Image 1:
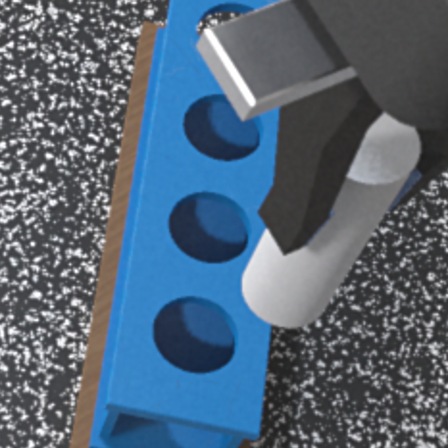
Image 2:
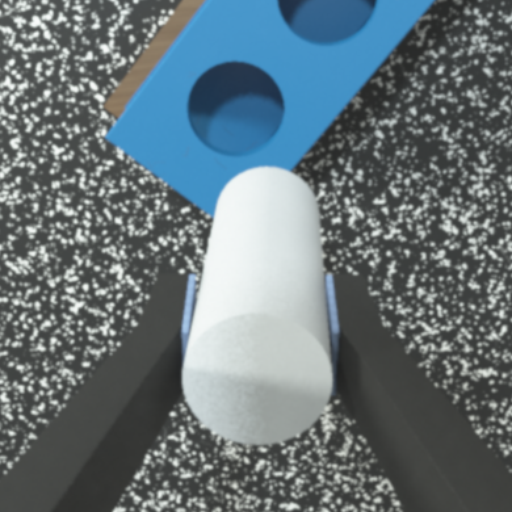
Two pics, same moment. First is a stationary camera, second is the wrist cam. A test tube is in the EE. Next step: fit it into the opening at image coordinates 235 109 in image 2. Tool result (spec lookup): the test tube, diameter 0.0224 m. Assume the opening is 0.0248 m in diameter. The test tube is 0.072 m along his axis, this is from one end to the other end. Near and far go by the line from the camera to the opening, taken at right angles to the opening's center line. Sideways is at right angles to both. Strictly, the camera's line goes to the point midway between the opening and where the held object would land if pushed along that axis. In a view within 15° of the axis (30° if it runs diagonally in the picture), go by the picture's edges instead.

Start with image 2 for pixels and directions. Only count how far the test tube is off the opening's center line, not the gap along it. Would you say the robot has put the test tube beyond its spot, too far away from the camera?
Yes
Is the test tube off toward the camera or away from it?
away
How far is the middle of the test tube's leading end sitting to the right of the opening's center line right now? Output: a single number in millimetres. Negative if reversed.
10.5
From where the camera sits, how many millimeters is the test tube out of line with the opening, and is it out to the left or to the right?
10.5 mm, to the right
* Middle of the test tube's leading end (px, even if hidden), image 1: (283, 291)
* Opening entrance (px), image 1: (195, 334)
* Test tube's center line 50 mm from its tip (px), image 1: (339, 192)
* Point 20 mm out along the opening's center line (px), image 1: (210, 303)
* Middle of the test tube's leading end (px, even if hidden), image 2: (267, 214)
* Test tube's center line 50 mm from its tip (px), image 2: (261, 315)
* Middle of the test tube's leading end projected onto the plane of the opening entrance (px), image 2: (271, 158)
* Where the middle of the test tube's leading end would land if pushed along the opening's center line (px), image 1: (245, 358)
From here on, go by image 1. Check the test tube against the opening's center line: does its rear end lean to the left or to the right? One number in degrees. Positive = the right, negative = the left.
0
